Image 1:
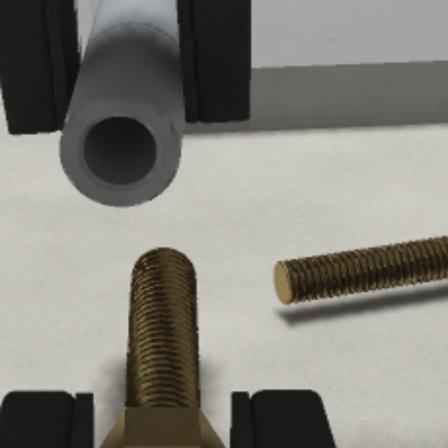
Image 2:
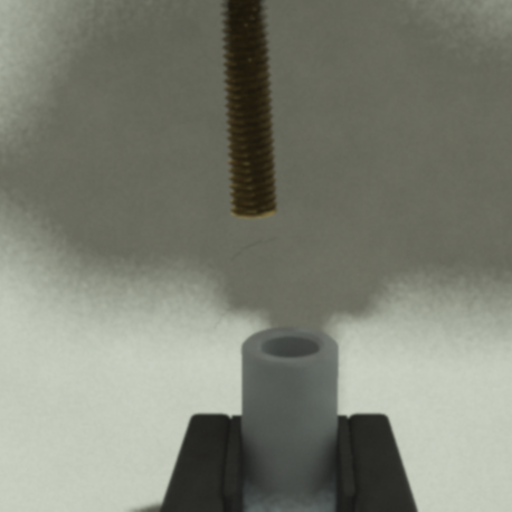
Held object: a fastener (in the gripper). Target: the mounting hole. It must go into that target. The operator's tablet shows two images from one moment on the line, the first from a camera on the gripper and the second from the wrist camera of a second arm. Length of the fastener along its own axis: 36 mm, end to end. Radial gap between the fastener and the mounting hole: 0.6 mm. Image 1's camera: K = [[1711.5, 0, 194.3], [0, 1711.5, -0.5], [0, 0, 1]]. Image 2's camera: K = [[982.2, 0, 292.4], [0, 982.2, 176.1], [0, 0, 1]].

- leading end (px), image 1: x=163, y=275
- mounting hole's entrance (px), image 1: x=119, y=153
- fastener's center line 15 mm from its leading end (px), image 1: x=163, y=359
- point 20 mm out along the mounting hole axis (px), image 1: x=102, y=242
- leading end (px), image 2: x=254, y=212
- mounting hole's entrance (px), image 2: x=290, y=343
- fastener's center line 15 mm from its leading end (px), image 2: x=248, y=93
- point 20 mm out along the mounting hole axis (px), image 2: x=290, y=185
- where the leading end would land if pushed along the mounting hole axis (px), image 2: x=254, y=325
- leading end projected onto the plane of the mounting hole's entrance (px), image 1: x=171, y=206
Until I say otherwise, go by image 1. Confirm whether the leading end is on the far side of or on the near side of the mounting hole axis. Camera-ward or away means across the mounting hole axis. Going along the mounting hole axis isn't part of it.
far side
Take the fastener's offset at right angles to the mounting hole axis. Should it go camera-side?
Yes.
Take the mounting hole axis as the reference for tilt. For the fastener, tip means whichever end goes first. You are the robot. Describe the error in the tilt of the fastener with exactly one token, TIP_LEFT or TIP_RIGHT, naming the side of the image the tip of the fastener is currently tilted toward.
TIP_LEFT
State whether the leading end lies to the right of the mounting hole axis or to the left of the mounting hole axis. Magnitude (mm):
5.7 mm right
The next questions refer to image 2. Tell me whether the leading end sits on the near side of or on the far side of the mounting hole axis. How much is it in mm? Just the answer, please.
6.1 mm to the far side
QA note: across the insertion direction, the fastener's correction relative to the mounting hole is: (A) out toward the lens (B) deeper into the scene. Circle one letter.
A
